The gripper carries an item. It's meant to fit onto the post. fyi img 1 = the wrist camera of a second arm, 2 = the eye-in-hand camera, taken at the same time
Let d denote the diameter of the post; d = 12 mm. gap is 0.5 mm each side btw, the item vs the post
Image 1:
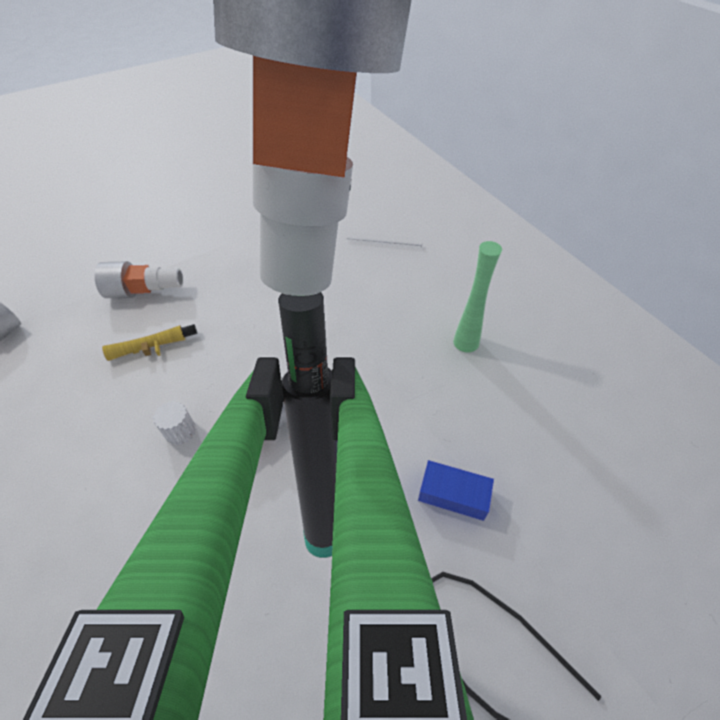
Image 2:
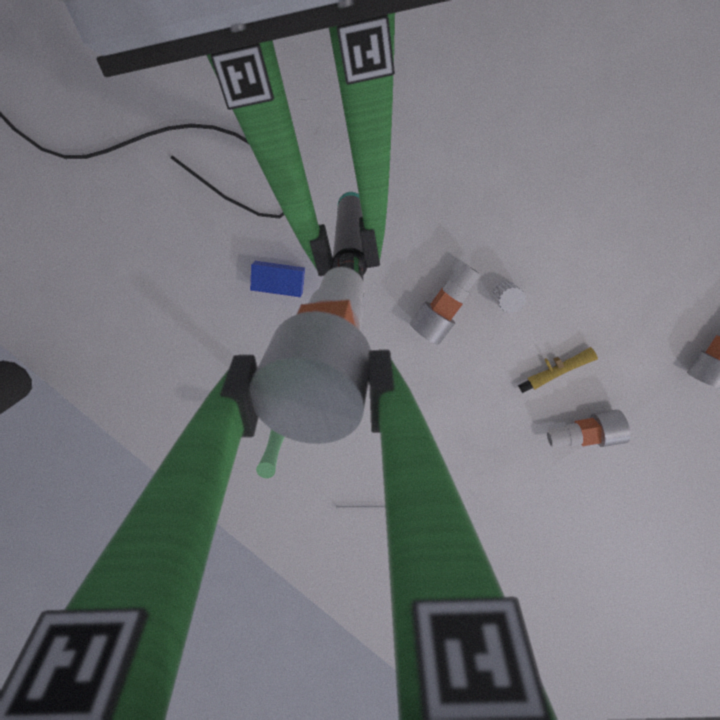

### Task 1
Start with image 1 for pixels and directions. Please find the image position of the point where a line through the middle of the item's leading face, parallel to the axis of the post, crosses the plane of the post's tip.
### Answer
(300, 317)
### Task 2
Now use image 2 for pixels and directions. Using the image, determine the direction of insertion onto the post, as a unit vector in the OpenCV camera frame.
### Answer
[-0.01, -0.57, 0.82]
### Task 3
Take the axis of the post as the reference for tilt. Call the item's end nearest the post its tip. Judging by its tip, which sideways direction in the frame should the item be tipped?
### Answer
Left
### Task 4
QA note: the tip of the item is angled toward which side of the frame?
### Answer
Right
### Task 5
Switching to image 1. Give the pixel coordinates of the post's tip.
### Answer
(300, 298)
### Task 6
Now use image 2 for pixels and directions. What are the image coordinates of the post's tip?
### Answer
(349, 293)
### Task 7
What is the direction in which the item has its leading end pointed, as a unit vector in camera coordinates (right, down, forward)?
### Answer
[0.12, -0.61, 0.78]
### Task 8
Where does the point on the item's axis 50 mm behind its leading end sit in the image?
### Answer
(317, 367)
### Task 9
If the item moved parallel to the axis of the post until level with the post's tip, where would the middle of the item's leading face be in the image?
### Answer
(343, 274)
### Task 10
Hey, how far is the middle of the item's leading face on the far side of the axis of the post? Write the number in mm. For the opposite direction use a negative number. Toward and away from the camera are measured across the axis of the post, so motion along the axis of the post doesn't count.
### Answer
-8.4
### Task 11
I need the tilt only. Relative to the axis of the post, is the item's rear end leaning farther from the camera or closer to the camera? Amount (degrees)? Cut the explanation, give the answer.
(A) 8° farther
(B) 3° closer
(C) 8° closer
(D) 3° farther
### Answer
D
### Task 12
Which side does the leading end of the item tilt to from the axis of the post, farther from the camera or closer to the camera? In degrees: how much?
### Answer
closer, 3°
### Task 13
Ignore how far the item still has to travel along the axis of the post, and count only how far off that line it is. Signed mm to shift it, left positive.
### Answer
-2.6 mm
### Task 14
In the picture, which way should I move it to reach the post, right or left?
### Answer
right
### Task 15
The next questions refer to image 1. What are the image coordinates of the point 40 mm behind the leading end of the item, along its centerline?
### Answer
(308, 79)
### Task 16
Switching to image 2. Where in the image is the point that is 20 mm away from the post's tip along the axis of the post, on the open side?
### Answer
(348, 317)
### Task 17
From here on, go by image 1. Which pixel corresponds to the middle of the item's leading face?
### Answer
(296, 277)
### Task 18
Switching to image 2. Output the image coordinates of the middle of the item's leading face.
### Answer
(343, 286)
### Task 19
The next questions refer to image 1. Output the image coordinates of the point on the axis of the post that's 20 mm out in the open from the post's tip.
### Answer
(293, 225)
